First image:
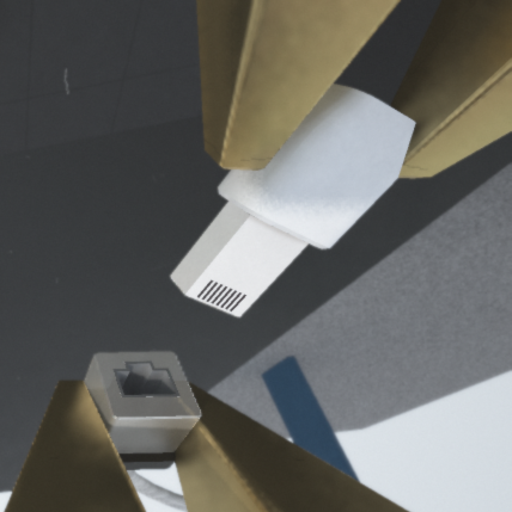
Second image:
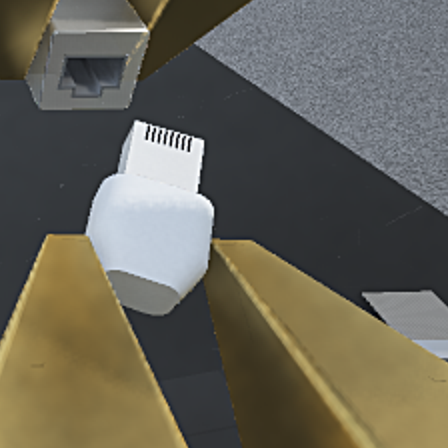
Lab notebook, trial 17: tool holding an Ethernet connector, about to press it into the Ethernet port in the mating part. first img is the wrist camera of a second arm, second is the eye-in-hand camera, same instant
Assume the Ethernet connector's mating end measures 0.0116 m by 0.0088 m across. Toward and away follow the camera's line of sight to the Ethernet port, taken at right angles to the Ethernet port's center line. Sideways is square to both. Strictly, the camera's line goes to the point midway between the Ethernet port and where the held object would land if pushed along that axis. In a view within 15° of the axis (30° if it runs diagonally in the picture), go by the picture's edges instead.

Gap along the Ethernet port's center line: 32 mm
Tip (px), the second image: (162, 141)
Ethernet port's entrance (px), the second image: (92, 72)
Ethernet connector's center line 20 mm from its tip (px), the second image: (147, 228)
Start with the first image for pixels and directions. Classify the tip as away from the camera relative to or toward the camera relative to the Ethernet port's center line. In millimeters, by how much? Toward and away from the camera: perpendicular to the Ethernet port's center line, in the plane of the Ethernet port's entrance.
Toward, 6 mm
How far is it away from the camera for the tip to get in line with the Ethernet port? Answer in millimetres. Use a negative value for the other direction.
6
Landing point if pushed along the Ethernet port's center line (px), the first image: (143, 401)
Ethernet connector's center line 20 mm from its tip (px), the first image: (294, 190)
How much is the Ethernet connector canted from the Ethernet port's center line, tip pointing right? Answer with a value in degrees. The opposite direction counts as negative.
-10.8
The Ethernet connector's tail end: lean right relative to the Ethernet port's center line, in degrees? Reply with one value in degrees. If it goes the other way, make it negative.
10.8
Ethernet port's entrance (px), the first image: (145, 382)
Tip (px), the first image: (203, 297)
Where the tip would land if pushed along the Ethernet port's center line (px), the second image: (107, 49)
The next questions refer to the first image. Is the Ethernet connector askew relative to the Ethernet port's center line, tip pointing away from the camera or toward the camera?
Toward
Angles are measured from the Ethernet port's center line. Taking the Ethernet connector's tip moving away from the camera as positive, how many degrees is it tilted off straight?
-23.9°
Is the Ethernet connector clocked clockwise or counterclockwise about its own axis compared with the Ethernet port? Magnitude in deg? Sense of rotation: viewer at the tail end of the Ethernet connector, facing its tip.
Clockwise, 4.0 deg
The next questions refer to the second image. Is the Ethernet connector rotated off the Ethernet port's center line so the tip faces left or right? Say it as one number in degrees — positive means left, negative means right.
-25.8
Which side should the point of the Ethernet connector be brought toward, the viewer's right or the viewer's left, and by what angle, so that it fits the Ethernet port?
The viewer's left, 25.8°
